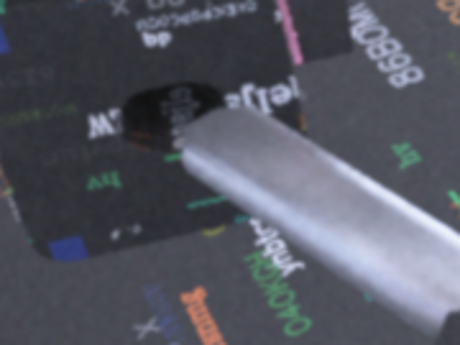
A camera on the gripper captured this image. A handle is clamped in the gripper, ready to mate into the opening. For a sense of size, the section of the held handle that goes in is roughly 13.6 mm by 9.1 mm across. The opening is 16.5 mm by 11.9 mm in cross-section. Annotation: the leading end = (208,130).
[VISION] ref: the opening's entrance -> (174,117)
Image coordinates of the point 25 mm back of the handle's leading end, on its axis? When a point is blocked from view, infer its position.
(314,200)
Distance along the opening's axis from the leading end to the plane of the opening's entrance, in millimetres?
9.6 mm
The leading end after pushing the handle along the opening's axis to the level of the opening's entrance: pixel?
(204,95)
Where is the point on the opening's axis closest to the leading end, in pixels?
(177,152)
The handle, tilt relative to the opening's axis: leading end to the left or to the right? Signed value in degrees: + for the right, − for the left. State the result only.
-31
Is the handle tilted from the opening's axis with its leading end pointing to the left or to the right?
left
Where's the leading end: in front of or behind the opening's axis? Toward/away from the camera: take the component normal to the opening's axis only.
in front
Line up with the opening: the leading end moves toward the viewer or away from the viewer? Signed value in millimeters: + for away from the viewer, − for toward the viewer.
3.5
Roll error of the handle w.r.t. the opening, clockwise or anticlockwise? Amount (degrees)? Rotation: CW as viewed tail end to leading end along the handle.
anticlockwise, 2°
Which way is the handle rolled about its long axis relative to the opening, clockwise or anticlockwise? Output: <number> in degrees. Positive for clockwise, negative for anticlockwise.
-2
